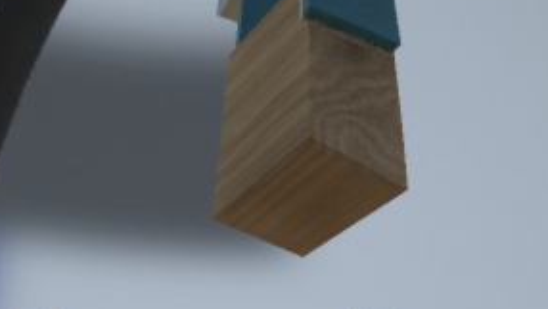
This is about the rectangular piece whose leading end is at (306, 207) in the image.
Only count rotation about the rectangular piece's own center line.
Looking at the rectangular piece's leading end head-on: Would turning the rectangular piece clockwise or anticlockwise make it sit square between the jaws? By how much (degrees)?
10.5° anticlockwise
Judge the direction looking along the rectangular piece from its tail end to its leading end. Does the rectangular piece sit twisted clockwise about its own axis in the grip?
no
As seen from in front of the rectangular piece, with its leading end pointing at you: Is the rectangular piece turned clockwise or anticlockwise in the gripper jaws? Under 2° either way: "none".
clockwise
